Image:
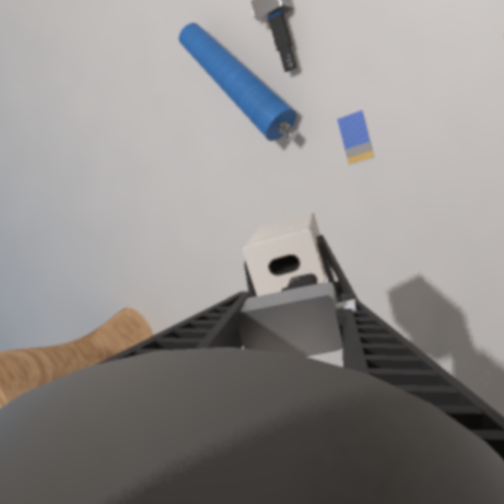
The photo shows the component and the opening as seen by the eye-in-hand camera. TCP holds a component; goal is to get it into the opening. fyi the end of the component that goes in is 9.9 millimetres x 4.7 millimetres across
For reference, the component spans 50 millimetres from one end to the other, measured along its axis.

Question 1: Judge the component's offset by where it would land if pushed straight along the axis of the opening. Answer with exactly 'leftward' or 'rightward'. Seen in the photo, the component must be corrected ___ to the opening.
leftward
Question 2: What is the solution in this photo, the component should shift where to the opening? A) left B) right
A
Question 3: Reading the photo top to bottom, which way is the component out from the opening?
Toward the bottom
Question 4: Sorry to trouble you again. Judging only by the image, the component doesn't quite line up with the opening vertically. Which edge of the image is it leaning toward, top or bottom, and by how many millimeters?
Bottom, 2.0 mm
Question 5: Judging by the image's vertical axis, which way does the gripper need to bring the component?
Up
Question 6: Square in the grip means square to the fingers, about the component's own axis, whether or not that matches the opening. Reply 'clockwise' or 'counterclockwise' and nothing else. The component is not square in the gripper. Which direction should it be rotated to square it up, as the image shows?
clockwise
